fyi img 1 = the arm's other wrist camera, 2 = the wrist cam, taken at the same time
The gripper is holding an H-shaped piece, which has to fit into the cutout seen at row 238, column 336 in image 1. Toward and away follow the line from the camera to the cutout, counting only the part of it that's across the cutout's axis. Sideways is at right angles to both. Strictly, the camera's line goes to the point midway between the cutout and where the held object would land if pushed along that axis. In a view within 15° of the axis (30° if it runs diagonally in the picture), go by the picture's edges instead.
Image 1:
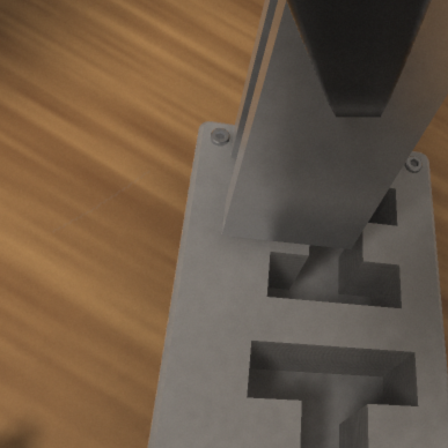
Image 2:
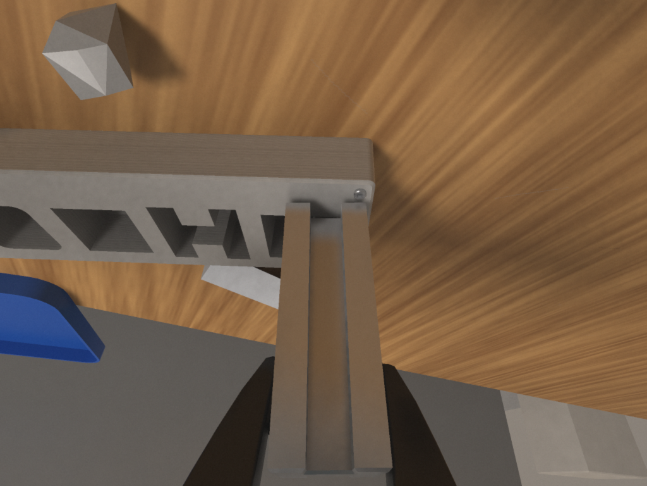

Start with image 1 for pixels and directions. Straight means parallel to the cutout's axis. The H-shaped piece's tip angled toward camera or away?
toward

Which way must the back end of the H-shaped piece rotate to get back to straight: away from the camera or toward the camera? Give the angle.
Toward the camera, 2°

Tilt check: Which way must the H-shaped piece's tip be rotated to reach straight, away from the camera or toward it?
The tip must be rotated 2° away from the camera.

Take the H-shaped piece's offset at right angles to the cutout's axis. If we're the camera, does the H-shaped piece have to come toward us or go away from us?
toward us

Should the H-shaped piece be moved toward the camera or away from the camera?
toward the camera

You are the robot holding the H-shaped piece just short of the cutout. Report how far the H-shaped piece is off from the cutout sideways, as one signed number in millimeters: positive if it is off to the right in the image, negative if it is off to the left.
-16.0 mm

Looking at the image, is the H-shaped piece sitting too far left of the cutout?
Yes
